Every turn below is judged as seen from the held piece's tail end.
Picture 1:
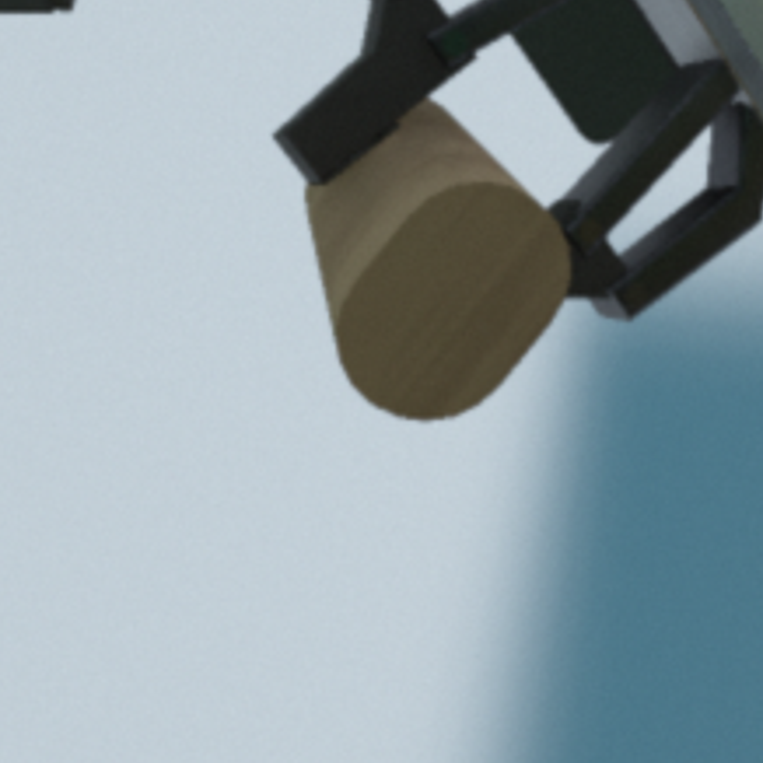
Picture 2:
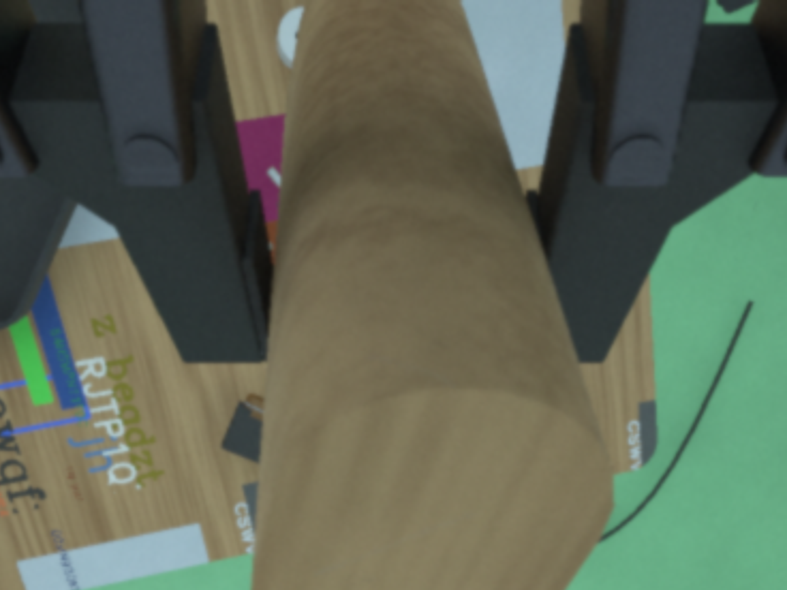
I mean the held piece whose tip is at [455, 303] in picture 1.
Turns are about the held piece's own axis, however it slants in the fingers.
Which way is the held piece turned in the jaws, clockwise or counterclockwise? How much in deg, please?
Clockwise, 15.1°
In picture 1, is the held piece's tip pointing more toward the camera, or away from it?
Toward
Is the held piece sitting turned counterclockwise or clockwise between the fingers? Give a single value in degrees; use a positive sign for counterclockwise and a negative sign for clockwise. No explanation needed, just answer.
-15.1
